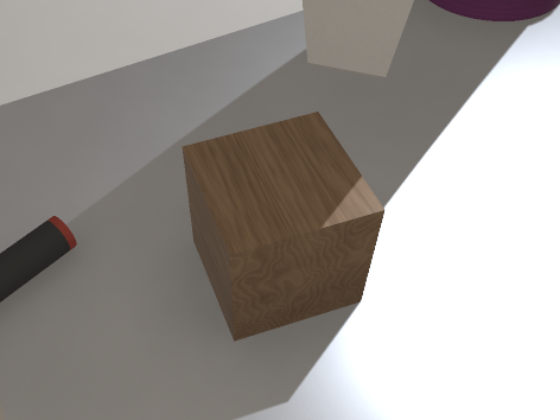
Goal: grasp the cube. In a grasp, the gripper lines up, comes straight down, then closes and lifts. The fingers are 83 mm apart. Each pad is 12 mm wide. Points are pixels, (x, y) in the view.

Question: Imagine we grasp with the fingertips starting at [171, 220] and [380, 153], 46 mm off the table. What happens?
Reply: It's held firmly, and lifts cleanly.
